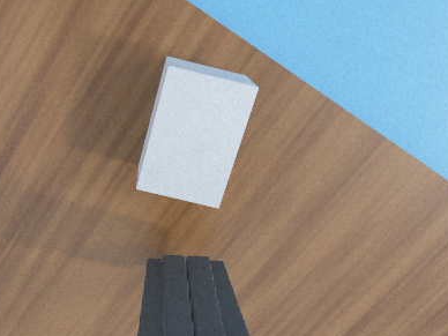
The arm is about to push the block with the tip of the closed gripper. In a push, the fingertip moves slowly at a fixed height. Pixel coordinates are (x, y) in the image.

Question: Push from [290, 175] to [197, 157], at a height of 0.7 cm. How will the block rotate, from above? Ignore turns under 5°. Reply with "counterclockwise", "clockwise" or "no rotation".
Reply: clockwise
